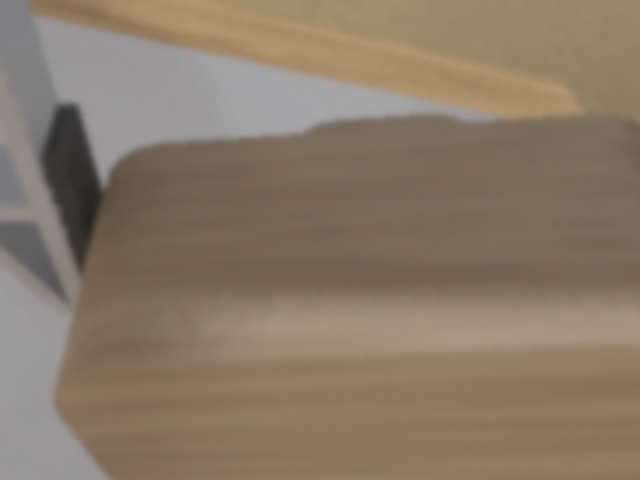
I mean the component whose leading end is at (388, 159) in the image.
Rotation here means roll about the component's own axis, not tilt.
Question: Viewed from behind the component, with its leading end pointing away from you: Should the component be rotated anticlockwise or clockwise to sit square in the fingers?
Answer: clockwise
